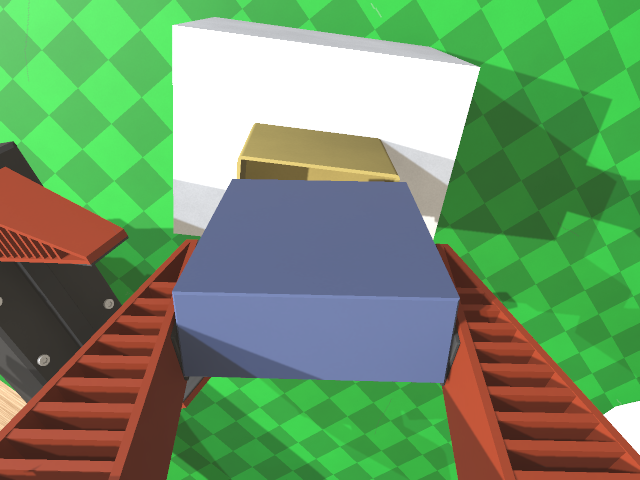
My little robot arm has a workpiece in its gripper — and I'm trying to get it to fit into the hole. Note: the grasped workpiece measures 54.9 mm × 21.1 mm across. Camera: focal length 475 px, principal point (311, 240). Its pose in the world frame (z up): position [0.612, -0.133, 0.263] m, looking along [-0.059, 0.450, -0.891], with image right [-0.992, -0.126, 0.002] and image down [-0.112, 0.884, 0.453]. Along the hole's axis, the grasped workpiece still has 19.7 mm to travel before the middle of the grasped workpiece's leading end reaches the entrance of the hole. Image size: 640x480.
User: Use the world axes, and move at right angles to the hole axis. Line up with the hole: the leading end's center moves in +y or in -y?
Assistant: +y
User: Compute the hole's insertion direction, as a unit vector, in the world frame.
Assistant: [0.00, 0.00, -1.00]
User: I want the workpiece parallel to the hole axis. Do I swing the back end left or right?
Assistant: right
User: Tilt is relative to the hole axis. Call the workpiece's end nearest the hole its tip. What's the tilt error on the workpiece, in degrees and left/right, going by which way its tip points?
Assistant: 1.5° right
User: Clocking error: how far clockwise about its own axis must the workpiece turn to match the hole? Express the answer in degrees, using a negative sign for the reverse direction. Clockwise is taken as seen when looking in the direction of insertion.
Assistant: 6.6
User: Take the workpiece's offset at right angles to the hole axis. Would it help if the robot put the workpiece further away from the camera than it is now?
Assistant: Yes
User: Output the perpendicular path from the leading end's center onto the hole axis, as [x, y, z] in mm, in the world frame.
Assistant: [0.3, 3.2, 0.0]
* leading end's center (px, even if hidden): (318, 210)
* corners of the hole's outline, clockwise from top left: (241, 159), (396, 178), (384, 232), (237, 215)
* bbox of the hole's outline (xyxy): [237, 159, 396, 232]
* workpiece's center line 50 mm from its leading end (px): (315, 294)
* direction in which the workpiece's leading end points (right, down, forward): [0.03, -0.44, 0.90]
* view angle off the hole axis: 21.8°
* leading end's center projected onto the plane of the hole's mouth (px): (317, 189)
